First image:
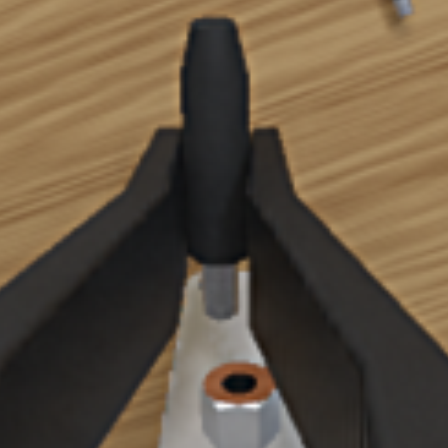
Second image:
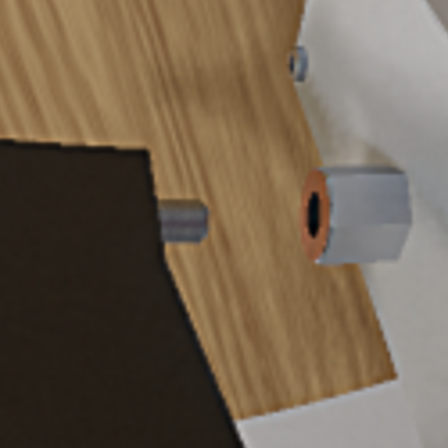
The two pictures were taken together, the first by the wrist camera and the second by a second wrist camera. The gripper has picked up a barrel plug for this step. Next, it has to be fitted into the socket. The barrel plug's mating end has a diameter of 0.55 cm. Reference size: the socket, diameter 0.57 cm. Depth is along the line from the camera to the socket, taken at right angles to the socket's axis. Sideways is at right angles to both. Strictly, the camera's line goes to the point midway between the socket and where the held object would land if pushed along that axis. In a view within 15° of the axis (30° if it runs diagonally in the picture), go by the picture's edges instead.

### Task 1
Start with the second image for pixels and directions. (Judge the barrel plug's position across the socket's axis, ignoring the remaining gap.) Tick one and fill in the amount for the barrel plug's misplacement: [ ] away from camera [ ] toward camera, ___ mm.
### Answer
Away from camera, 2.7 mm
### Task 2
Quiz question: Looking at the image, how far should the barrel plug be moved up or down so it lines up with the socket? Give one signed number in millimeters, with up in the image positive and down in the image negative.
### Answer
+0.8 mm
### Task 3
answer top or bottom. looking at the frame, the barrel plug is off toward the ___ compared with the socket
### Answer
bottom
